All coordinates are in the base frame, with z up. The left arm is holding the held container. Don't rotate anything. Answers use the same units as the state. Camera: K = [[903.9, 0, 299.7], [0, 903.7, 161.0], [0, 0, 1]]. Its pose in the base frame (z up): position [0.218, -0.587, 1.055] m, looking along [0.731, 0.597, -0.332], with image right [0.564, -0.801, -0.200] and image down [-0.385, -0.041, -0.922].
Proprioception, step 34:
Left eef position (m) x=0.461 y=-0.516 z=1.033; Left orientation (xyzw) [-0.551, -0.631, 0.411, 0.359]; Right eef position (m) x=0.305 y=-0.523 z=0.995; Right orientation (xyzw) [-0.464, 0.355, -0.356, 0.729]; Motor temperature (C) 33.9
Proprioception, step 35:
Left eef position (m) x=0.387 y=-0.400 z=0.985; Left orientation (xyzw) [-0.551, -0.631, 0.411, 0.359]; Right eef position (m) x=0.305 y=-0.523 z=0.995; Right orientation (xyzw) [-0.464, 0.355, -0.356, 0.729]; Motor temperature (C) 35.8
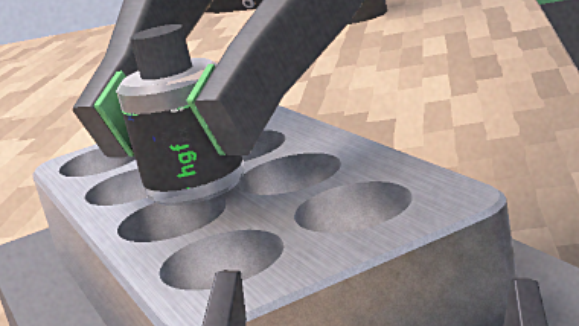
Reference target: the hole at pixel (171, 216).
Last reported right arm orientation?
[-0.464, 0.355, -0.356, 0.729]

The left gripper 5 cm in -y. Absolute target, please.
x=0.387 y=-0.450 z=0.985
